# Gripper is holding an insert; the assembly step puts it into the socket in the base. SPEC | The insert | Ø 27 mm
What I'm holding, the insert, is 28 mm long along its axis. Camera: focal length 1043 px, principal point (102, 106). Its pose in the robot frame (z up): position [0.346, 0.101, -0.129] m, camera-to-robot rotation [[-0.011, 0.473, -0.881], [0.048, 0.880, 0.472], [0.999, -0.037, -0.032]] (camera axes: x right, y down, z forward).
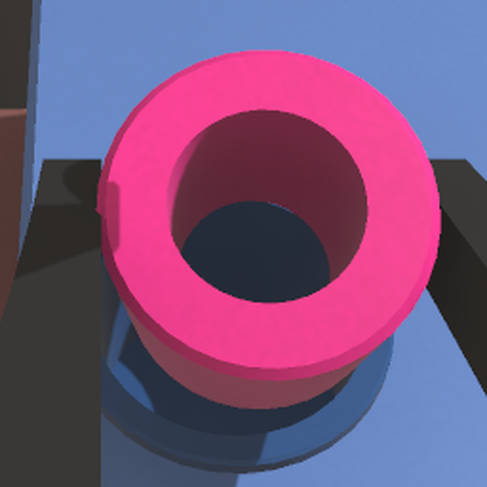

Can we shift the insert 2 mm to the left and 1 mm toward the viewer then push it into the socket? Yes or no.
No. Tilt the insert's rear end 21° away from the viewer, pivoting on its leading end. Then make that move, and guide it straight in.
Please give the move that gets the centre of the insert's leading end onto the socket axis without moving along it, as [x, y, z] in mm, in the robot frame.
[0.6, 0.2, -2.5]
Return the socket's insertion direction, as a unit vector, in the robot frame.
[-0.34, 0.94, 0.00]
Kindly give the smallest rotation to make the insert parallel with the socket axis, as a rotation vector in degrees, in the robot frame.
[-3, -1, -21]
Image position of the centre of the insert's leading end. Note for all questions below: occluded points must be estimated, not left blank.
(253, 274)
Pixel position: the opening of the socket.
(228, 305)
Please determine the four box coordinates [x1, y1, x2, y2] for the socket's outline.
[93, 196, 366, 434]
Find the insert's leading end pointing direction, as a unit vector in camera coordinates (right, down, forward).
[0.10, 0.35, 0.93]
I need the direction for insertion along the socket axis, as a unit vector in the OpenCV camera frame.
[0.05, 0.66, 0.75]
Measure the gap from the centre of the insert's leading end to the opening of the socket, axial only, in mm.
5 mm
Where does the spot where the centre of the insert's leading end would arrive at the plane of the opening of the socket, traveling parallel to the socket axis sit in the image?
(250, 299)
